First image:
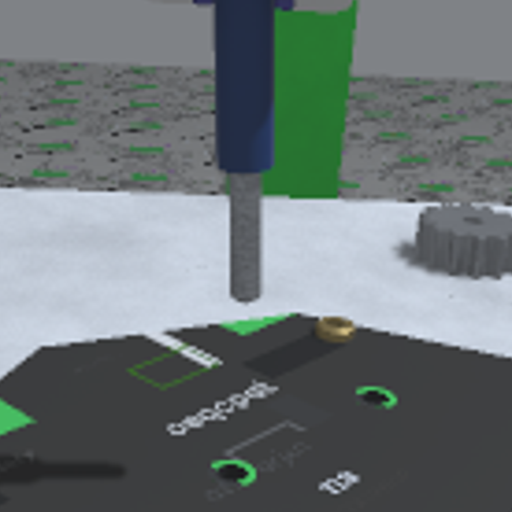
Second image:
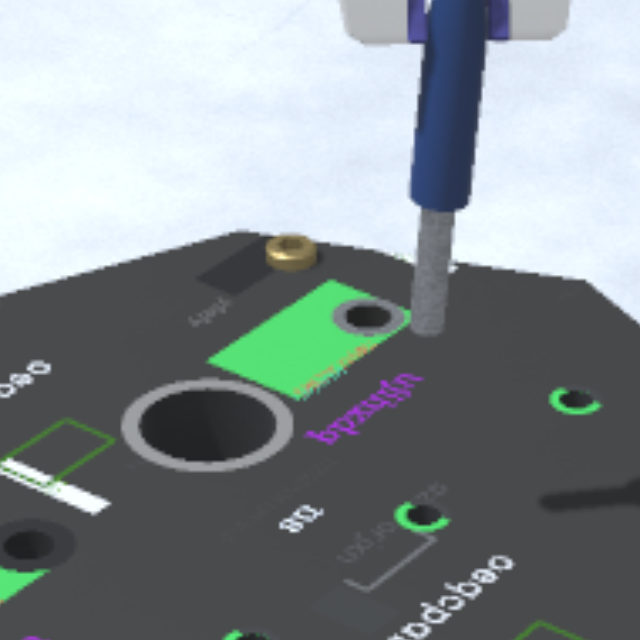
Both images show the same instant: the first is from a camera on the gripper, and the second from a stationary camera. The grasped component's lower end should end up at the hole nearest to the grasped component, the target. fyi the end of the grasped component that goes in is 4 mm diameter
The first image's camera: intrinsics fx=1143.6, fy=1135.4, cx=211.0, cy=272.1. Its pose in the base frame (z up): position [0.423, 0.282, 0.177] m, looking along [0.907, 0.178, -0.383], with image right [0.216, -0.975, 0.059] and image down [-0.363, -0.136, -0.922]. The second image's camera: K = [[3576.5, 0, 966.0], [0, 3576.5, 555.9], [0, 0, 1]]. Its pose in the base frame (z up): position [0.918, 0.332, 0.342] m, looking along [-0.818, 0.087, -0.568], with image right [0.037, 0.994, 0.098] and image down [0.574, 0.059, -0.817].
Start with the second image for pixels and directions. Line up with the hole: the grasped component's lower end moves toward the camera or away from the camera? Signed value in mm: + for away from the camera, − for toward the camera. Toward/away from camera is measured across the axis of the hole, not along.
-0.1

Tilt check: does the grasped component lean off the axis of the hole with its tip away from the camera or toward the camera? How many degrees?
Toward, 1 deg
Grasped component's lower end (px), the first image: (245, 298)
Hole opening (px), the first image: (232, 473)
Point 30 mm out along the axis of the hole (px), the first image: (247, 272)
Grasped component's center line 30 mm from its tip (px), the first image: (244, 68)
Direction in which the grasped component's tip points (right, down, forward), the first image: [0.02, 0.92, 0.39]
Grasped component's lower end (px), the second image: (425, 331)
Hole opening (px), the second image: (423, 515)
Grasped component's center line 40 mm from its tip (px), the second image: (457, 24)
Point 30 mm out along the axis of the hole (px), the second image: (426, 305)
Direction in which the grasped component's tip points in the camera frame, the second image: [-0.17, 0.82, 0.54]
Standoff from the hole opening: 26.4 mm
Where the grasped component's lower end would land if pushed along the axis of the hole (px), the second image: (423, 515)
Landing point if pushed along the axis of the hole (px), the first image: (232, 473)
